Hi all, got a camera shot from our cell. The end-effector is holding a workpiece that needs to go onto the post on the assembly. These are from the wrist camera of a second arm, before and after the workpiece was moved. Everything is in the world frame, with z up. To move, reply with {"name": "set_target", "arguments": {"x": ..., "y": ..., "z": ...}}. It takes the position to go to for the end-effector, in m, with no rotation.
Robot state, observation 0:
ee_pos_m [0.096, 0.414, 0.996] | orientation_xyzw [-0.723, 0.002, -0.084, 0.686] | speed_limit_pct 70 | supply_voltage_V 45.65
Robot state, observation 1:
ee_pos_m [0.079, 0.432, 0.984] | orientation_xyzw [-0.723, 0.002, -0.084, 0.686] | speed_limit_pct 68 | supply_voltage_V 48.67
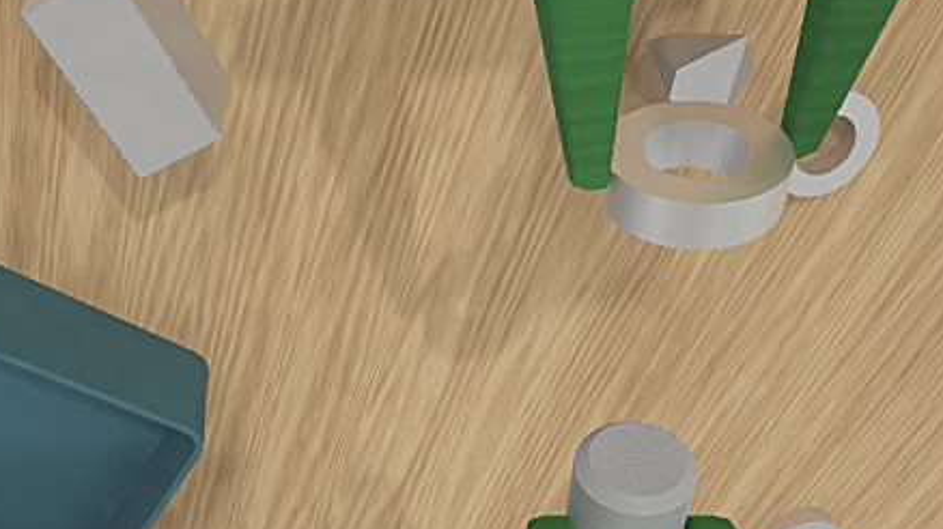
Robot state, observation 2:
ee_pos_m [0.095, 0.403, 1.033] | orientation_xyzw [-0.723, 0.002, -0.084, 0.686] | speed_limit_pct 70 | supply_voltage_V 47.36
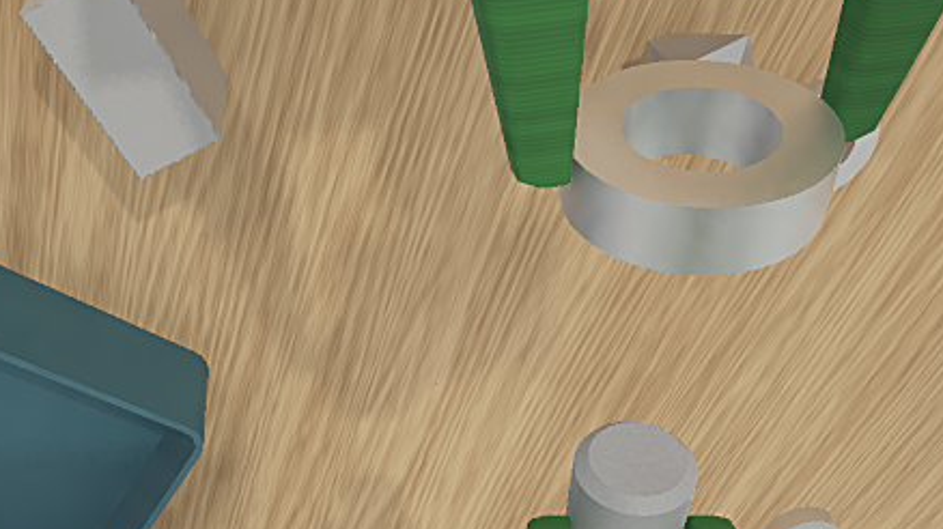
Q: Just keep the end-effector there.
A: {"name": "set_target", "arguments": {"x": 0.095, "y": 0.403, "z": 1.033}}
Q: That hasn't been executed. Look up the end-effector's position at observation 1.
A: [0.079, 0.432, 0.984]
